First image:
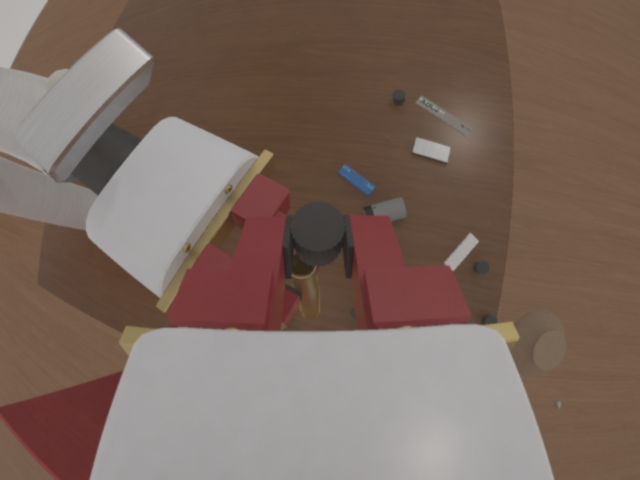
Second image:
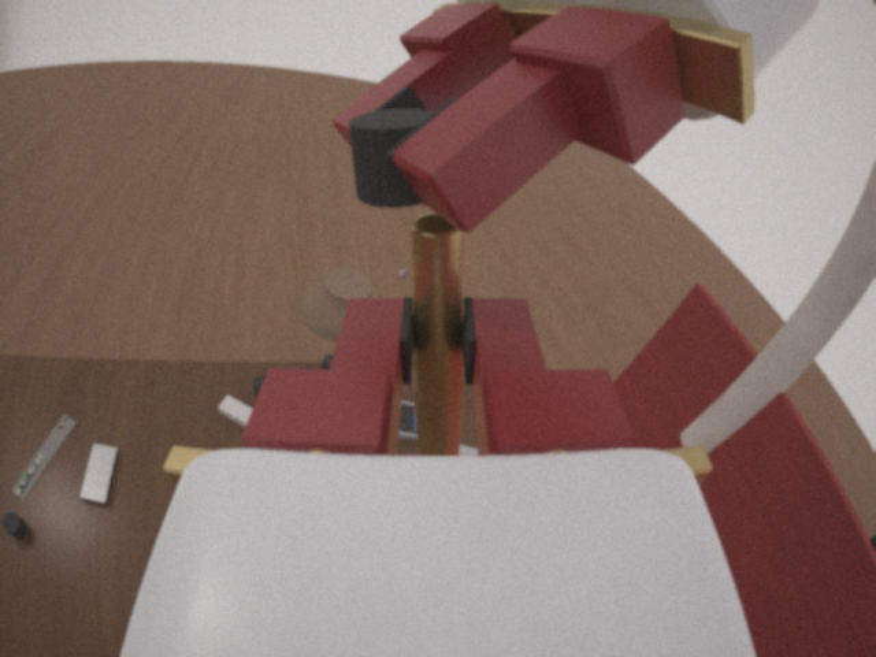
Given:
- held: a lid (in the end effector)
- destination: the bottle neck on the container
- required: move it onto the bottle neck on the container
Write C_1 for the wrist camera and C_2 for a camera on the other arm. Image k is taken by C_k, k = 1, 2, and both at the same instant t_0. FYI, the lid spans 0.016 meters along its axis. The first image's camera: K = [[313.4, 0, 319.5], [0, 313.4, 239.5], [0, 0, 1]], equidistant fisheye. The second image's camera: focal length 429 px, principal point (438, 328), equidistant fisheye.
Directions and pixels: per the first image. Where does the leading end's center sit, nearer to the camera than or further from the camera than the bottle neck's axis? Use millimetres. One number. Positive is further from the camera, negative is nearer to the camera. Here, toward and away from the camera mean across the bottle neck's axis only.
5.1

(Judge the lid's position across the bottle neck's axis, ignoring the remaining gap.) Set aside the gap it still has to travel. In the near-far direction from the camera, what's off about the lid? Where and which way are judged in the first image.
It's too far from the camera.
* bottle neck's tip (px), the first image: (301, 263)
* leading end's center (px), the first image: (318, 243)
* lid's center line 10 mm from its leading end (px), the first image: (317, 233)
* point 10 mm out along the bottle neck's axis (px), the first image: (299, 255)
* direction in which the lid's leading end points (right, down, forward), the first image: [0.00, 0.37, 0.93]
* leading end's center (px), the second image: (398, 190)
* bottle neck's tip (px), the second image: (437, 223)
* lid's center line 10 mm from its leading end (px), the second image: (395, 146)
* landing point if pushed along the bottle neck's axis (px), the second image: (399, 218)
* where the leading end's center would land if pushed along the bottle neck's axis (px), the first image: (318, 249)

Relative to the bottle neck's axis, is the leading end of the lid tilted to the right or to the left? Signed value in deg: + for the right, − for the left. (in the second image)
1

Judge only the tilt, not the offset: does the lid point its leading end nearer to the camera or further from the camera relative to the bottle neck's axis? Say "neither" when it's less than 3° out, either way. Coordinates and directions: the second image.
neither
